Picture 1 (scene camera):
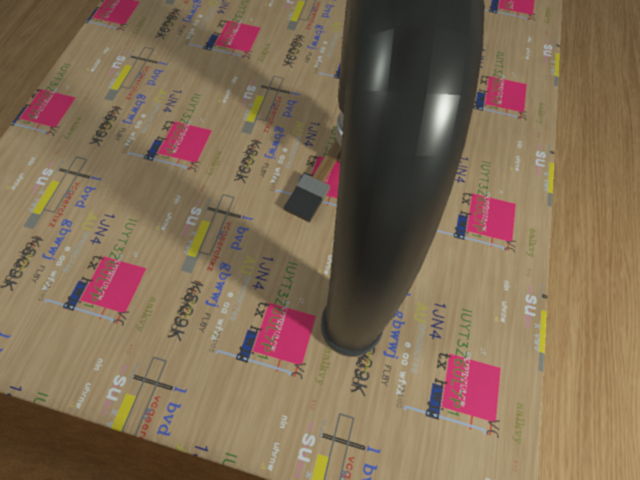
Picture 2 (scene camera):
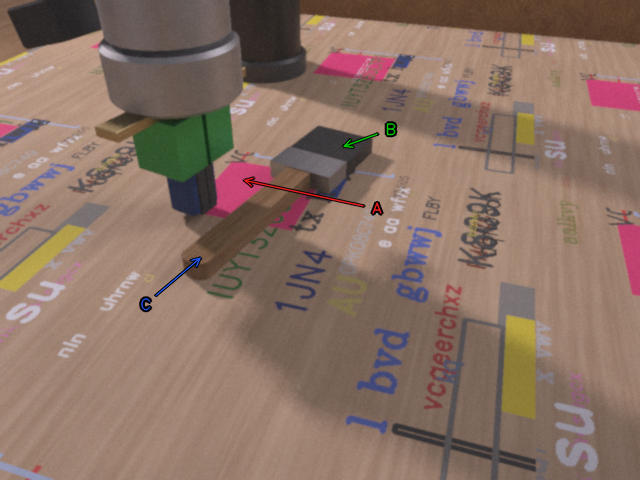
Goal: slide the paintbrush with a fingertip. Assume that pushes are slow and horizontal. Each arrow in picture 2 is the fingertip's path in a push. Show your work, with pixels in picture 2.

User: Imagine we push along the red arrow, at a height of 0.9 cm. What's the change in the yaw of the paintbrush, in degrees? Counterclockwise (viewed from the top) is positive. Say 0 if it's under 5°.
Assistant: Center of mass: (297, 178)
Path: (363, 205) to (244, 180)
Looking along the push, its line passes 1.9 cm left of the center of mass.
Pushing on the left turns it clockwise.
Answer: -31
